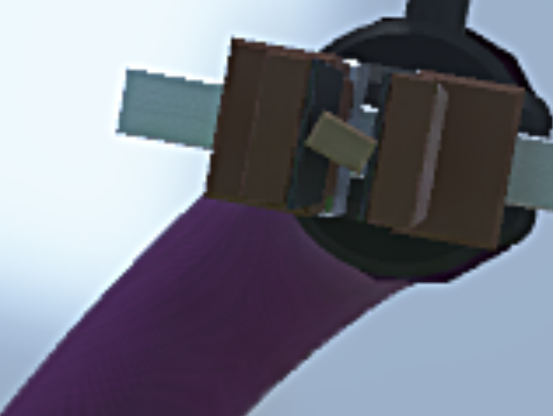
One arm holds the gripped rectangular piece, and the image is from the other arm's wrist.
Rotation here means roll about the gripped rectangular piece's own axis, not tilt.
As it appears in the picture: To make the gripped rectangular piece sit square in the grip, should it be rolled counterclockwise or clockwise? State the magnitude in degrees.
counterclockwise, 20°
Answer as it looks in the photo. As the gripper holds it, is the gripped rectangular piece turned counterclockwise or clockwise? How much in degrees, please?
clockwise, 20°
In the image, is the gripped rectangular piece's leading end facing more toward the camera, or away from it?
toward
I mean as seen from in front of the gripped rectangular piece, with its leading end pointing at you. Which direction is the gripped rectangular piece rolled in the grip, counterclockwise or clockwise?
clockwise
